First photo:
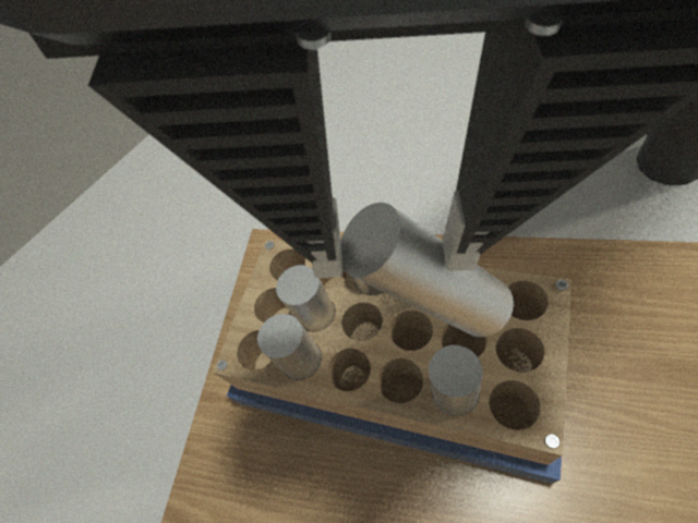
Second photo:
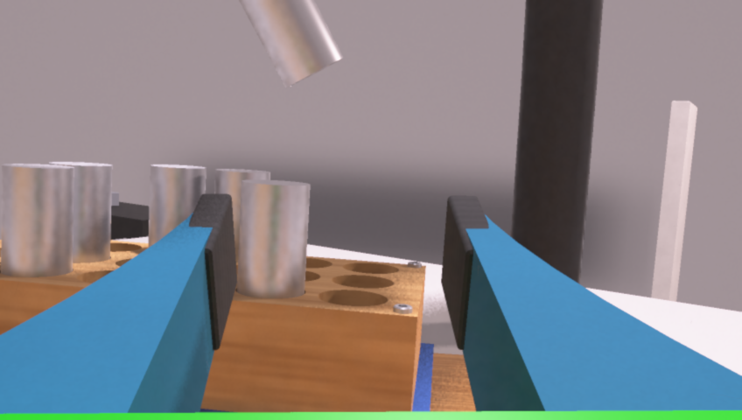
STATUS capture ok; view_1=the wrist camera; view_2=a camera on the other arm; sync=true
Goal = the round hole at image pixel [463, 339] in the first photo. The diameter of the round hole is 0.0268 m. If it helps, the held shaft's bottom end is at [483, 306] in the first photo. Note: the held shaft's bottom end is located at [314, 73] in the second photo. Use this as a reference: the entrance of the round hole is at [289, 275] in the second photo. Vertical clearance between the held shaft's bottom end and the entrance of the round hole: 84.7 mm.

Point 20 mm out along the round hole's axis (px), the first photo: [464, 327]
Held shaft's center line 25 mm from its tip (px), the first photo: [451, 288]
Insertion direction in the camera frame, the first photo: [0.20, 0.49, 0.85]
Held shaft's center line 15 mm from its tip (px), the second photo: [296, 38]
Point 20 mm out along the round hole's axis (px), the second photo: [291, 229]
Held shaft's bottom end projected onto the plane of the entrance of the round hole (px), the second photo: [303, 283]
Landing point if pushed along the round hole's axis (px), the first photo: [476, 366]

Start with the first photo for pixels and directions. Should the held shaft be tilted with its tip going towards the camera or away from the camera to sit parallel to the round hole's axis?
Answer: Towards

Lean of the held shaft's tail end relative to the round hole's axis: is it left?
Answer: Yes

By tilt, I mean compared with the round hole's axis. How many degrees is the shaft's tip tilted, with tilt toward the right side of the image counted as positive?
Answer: 30°

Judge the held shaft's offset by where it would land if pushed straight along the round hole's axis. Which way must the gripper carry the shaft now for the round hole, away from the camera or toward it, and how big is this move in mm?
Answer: Away from the camera, 15.6 mm.

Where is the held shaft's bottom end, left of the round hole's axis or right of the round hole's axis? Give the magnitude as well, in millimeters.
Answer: 8.3 mm right

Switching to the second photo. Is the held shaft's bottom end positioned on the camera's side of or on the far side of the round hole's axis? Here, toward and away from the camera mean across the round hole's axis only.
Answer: Camera's side

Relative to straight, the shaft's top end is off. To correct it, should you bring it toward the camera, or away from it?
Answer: away
